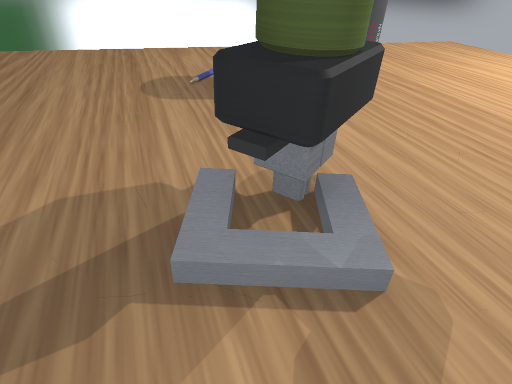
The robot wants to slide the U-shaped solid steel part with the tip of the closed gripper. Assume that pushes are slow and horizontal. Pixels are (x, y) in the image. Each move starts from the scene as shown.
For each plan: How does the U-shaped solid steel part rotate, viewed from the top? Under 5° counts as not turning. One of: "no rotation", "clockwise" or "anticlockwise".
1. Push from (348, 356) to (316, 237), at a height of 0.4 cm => anticlockwise
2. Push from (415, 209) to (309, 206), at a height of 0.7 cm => anticlockwise
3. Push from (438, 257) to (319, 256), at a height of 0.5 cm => clockwise
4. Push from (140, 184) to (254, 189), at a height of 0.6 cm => clockwise
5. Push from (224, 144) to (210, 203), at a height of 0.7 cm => anticlockwise
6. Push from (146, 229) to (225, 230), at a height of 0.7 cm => no rotation
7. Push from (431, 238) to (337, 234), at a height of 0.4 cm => no rotation
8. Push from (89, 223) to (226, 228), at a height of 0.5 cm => no rotation
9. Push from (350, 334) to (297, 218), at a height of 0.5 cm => anticlockwise
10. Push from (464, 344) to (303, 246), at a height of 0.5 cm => anticlockwise
